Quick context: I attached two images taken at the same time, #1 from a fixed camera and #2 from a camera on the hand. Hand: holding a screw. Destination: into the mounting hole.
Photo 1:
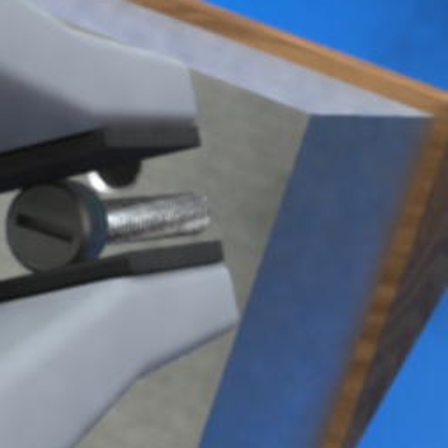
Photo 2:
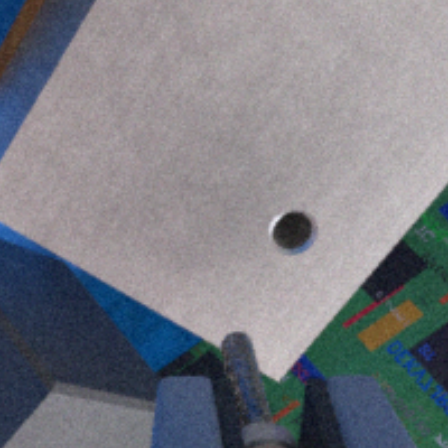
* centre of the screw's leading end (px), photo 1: (192, 213)
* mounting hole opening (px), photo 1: (114, 164)
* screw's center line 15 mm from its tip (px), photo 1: (115, 221)
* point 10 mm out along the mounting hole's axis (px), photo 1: (66, 166)
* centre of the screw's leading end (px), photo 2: (236, 344)
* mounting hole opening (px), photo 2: (293, 232)
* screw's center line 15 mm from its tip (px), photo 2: (251, 410)
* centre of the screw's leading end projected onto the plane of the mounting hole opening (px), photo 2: (229, 312)
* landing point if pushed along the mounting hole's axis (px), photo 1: (227, 210)
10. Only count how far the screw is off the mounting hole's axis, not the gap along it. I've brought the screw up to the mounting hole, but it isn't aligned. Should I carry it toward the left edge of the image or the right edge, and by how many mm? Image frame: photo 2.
The right edge, 9.8 mm
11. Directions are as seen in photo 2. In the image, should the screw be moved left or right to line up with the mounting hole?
Right
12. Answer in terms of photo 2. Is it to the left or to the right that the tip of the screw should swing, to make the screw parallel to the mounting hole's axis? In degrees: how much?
right, 1 deg
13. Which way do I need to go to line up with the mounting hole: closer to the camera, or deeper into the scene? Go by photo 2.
Closer to the camera.
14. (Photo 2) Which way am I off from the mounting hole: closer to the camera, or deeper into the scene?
Deeper into the scene.
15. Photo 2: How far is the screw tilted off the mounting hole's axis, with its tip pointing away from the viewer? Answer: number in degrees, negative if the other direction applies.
1
